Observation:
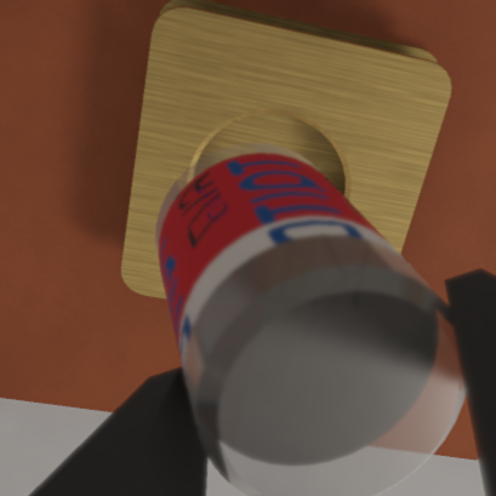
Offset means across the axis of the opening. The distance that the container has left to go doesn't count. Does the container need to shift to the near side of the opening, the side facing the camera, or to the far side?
far

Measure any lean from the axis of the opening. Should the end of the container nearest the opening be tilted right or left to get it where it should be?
right

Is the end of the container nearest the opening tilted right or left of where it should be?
left

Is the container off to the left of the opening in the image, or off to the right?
It's off to the left.

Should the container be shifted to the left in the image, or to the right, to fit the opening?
It should be shifted to the right.

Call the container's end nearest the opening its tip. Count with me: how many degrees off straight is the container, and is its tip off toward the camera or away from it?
5 degrees, away from the camera.

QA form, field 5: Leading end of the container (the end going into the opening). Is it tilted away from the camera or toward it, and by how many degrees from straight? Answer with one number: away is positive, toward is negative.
5°
